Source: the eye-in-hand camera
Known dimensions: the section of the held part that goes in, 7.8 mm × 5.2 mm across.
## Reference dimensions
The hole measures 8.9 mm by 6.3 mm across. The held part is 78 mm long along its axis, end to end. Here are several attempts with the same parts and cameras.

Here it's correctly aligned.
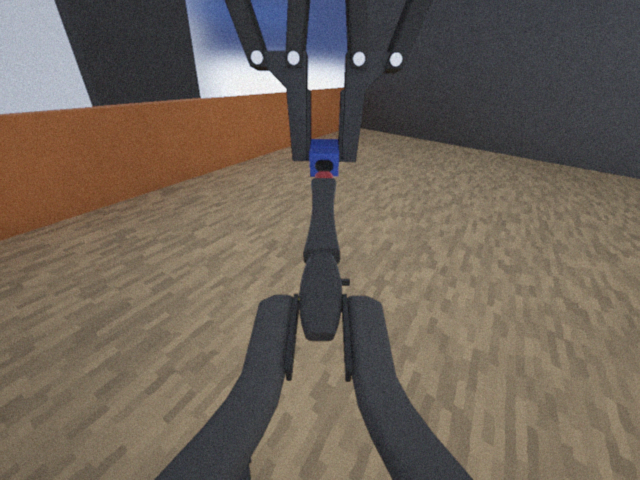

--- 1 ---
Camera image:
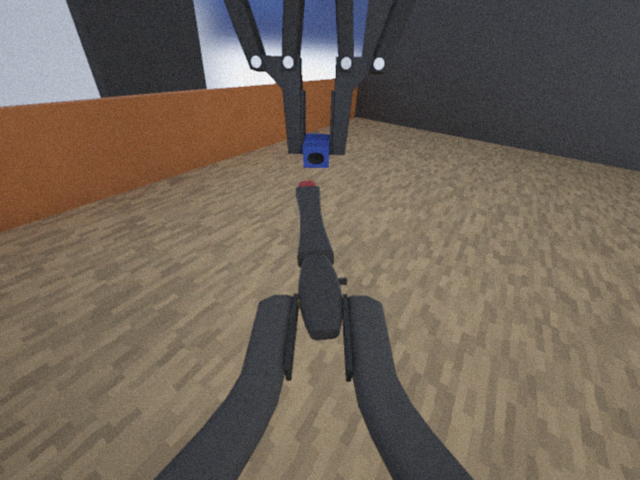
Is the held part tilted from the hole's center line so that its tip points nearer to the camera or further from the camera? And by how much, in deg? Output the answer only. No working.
further, 6°

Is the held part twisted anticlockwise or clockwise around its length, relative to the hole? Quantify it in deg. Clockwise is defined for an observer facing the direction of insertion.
0°
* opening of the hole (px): (315, 158)

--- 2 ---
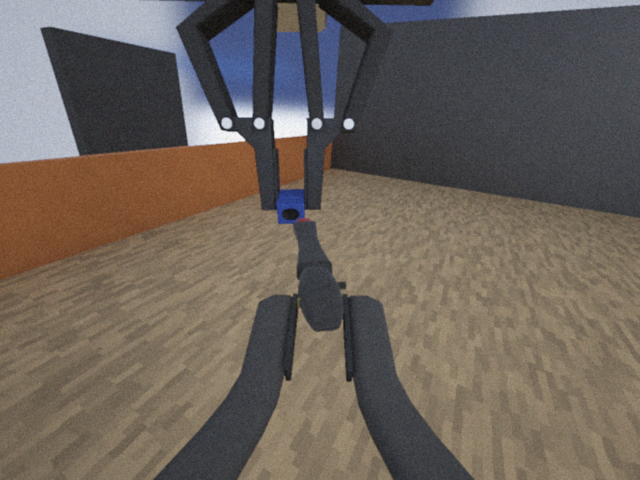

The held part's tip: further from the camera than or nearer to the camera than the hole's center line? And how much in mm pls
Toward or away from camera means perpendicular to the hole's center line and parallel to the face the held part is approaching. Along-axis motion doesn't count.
nearer, 2 mm

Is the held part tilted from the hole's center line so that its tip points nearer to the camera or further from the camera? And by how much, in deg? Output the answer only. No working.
further, 11°

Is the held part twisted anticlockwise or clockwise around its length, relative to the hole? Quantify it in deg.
0°
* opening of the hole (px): (290, 214)

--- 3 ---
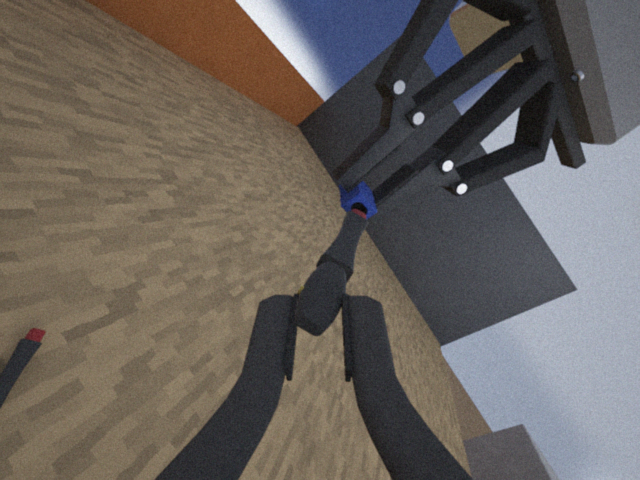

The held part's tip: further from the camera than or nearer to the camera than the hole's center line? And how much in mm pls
further, 1 mm

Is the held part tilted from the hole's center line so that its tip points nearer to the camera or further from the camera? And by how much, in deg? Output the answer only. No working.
further, 17°

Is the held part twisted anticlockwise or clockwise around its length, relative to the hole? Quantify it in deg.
anticlockwise, 24°
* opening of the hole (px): (359, 209)

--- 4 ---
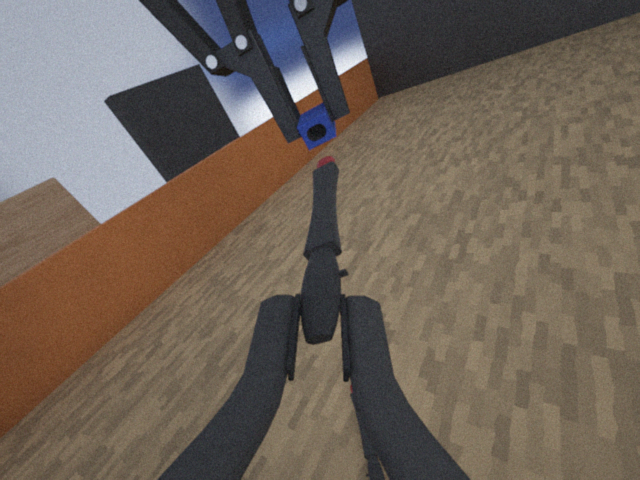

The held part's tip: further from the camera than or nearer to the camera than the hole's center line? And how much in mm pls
further, 8 mm

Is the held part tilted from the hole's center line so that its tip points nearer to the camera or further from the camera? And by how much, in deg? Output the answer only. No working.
nearer, 4°

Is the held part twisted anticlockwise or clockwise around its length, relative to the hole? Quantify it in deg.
anticlockwise, 3°
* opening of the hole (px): (316, 132)

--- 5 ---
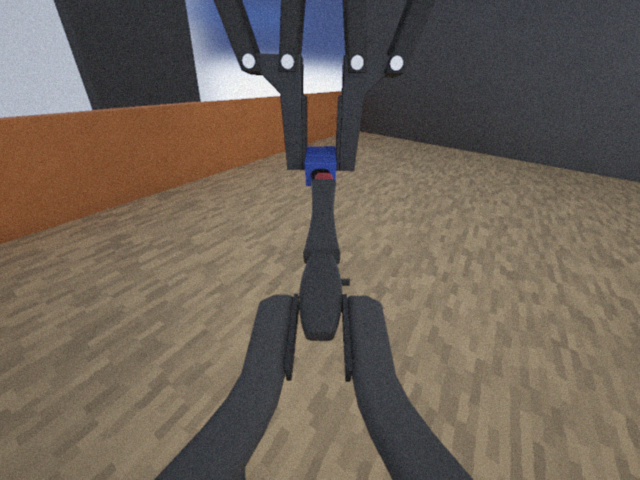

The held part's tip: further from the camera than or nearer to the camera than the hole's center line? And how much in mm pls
0 mm

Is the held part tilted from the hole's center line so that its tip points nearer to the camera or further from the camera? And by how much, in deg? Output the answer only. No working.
0°

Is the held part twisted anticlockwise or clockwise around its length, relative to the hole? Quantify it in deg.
0°
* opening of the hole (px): (320, 175)

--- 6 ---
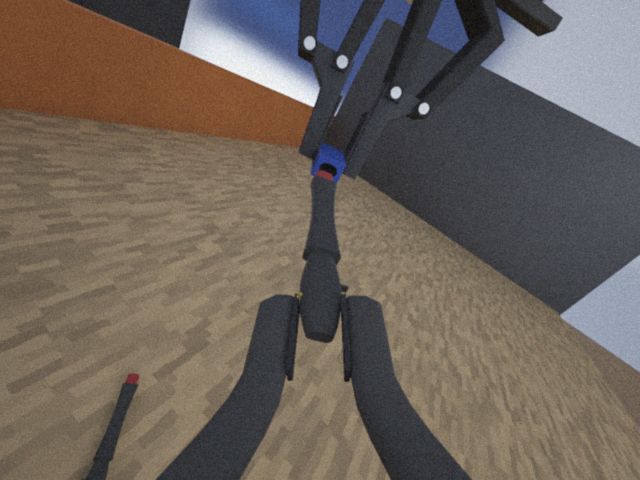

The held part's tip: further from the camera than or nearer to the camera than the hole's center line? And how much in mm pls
nearer, 2 mm

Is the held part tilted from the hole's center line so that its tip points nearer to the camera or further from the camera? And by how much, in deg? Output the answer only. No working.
nearer, 4°

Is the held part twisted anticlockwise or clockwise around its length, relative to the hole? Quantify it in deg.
anticlockwise, 3°
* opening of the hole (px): (328, 170)

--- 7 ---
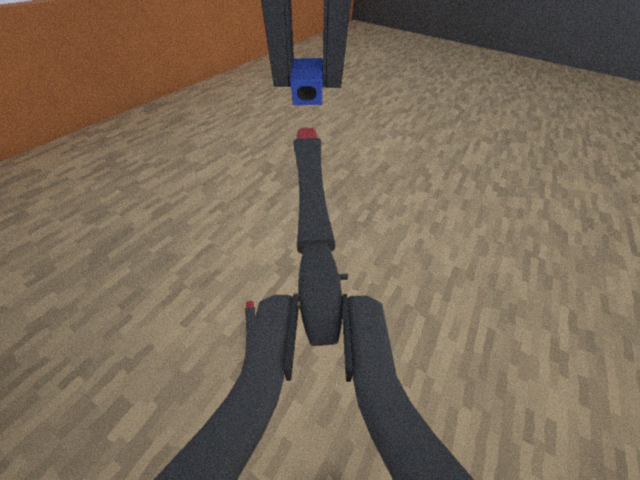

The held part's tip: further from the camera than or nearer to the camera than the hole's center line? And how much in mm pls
further, 1 mm

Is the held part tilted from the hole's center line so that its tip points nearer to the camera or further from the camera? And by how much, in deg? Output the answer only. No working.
further, 1°

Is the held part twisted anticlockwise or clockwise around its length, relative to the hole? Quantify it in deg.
0°
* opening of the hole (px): (306, 93)
